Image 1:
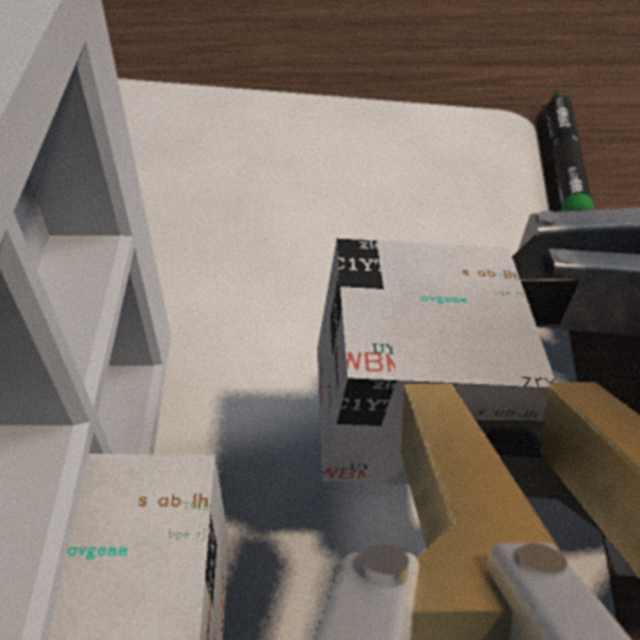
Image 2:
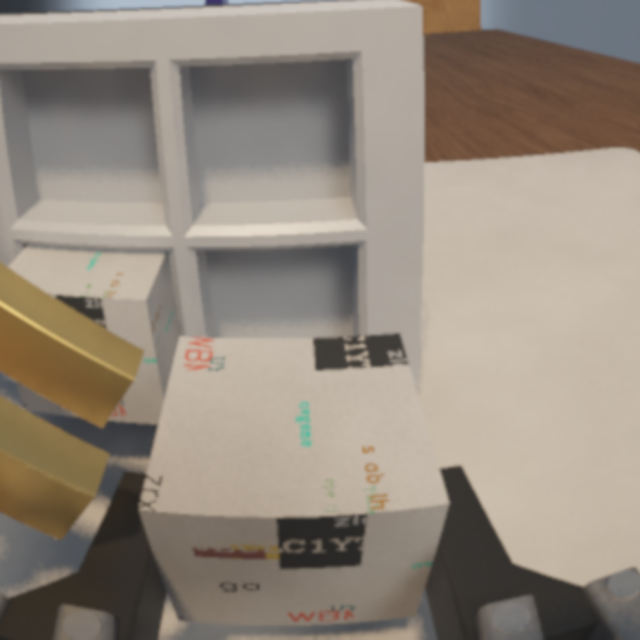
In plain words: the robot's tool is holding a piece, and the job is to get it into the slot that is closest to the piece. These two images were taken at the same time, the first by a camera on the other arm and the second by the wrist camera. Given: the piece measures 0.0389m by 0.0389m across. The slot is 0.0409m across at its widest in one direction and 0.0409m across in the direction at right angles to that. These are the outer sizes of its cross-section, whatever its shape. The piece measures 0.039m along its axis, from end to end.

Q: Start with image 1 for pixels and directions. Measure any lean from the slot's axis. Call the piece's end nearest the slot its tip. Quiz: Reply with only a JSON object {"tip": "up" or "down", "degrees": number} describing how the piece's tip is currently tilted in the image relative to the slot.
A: {"tip": "up", "degrees": 3}

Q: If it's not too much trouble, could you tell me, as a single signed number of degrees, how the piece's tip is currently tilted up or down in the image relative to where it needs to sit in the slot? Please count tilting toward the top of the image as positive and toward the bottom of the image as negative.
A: +3°

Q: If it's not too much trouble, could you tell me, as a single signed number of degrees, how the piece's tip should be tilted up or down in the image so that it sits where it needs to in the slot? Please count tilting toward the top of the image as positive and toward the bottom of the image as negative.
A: -3°

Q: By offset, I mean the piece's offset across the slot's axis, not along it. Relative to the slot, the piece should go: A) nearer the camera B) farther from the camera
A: B

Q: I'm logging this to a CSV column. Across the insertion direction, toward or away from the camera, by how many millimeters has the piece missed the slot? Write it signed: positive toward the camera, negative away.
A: 4

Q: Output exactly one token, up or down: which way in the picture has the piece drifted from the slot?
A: up

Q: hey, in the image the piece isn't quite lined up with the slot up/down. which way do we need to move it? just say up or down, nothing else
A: down

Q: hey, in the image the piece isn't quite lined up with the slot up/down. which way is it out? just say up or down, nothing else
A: up

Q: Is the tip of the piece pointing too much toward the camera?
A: Yes

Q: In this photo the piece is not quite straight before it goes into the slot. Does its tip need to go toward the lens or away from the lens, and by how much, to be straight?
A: Away from the lens, 3°

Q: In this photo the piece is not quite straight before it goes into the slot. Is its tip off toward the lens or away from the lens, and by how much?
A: Toward the lens, 3°
